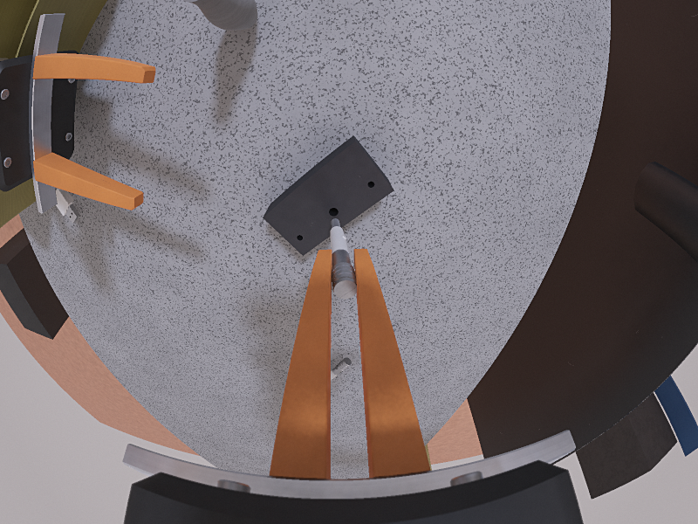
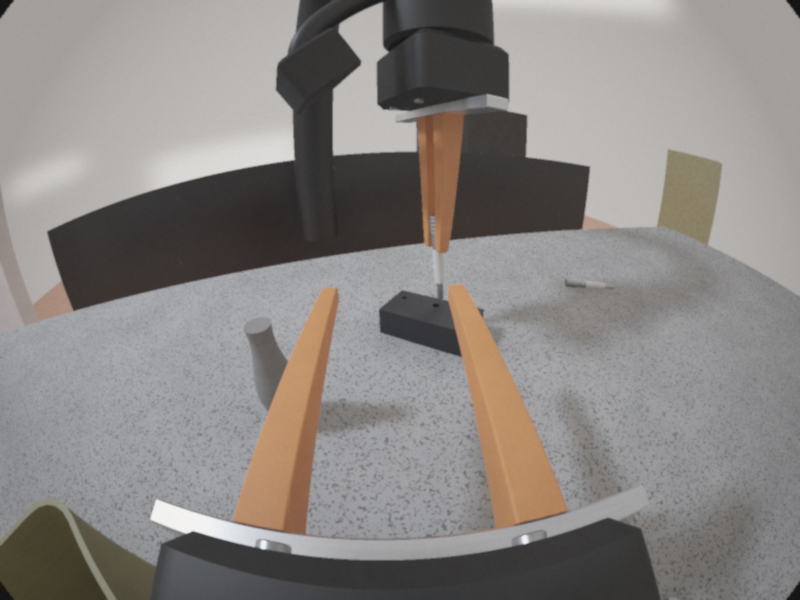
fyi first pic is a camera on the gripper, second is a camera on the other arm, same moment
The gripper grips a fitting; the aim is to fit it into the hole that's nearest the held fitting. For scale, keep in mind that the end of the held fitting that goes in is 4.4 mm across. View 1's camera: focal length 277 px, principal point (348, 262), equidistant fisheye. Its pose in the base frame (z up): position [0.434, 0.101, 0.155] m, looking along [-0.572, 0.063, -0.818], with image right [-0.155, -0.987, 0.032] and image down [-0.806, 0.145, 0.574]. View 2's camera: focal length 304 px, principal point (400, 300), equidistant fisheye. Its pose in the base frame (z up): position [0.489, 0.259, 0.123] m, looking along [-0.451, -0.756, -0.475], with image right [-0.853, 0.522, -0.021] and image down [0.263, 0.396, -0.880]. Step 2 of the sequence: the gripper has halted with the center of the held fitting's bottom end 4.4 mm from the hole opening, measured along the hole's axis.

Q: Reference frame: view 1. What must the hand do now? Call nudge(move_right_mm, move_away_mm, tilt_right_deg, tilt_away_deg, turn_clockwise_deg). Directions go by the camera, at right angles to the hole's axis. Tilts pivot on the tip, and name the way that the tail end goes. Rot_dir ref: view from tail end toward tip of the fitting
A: nudge(-1.0, -3.8, -4, 3, 0)
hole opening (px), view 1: (333, 212)
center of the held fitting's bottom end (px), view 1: (335, 222)
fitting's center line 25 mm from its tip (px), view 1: (338, 244)
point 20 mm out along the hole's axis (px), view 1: (332, 229)
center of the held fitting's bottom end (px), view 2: (440, 298)
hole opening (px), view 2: (435, 305)
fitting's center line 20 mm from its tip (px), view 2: (439, 271)
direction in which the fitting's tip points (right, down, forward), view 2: [0.10, 0.90, 0.43]
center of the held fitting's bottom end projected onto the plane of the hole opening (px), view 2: (440, 303)
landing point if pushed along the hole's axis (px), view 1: (335, 218)
